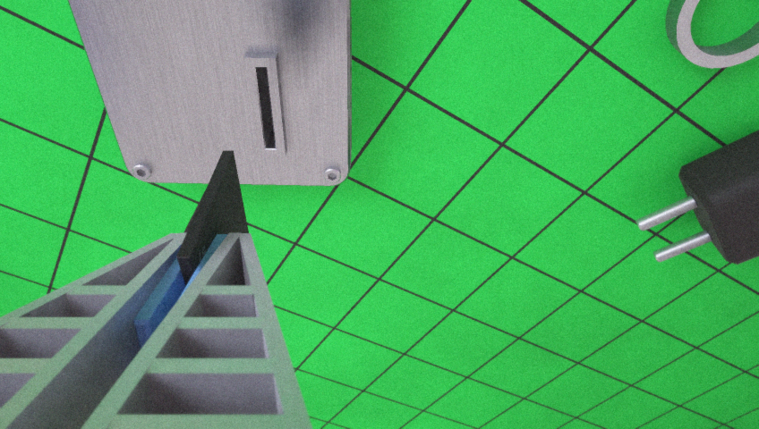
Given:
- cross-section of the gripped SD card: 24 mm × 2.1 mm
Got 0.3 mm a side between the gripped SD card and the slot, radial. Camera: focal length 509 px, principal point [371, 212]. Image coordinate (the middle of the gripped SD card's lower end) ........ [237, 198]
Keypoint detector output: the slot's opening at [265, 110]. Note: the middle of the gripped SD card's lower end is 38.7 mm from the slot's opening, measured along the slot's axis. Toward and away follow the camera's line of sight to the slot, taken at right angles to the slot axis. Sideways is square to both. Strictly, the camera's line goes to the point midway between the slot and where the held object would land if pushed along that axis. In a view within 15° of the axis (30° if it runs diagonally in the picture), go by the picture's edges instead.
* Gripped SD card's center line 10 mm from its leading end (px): [227, 227]
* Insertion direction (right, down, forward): [0.00, -0.64, 0.77]
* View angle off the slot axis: 31°
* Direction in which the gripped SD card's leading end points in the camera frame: [-0.01, -0.60, 0.80]
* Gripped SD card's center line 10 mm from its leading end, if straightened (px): [227, 229]
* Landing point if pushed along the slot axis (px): [266, 111]
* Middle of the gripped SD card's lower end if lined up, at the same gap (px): [237, 198]

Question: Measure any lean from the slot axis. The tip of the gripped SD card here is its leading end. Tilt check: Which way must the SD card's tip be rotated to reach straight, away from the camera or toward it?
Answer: The tip must be rotated 3° toward the camera.

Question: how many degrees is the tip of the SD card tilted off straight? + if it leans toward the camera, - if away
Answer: -3°

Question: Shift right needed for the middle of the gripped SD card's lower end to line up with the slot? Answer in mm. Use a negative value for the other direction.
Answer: -0.1

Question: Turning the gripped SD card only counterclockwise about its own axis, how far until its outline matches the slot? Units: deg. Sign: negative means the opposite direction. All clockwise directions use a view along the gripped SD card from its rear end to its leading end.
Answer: -1

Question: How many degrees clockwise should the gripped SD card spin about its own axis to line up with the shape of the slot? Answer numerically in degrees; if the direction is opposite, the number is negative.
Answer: 1
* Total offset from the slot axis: 0.1 mm
